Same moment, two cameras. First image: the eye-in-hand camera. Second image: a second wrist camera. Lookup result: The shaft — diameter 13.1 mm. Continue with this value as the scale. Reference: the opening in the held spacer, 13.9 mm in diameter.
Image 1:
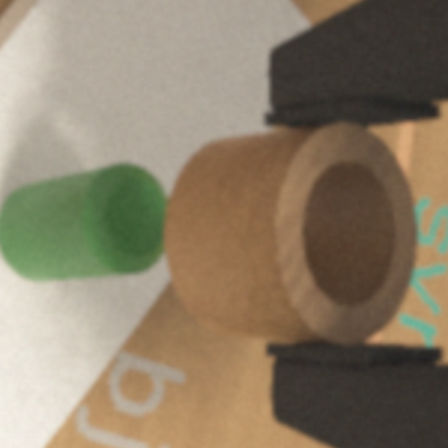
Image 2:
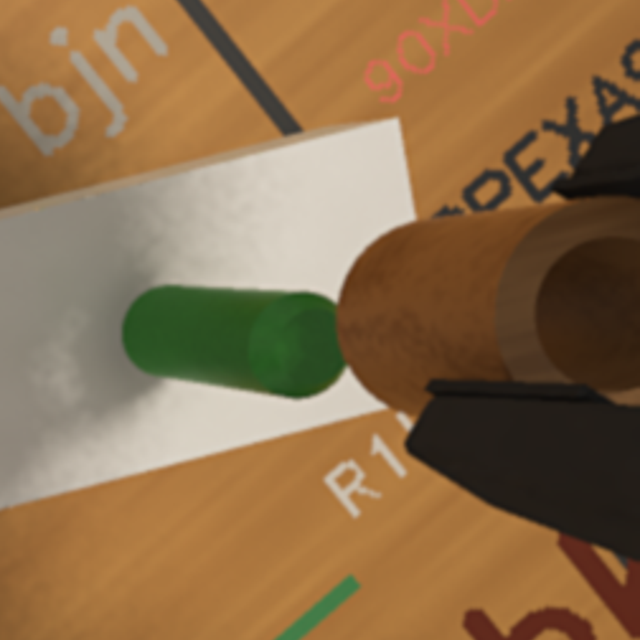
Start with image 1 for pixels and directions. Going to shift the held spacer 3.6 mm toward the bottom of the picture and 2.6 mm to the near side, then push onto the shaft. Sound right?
No. That move goes the wrong way. Swing the held spacer's rear end 3 degrees toward the top of the picture and 4 degrees to the near side, pivoting on its leading end. Move the held spacer 3.6 mm toward the top of the picture and 2.6 mm to the near side. Then slide it straight on.
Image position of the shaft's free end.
[136, 217]
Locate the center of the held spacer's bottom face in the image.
[235, 236]
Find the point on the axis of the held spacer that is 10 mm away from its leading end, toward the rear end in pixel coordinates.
[294, 235]
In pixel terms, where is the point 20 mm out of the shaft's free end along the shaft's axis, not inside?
[230, 202]
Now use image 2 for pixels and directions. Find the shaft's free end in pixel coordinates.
[314, 347]
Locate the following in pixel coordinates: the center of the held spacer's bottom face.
[434, 319]
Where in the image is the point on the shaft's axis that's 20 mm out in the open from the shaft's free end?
[469, 363]
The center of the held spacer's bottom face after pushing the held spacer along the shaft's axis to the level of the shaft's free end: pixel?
[309, 310]
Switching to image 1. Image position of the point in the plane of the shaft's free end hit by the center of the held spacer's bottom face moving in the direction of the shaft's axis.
[158, 245]
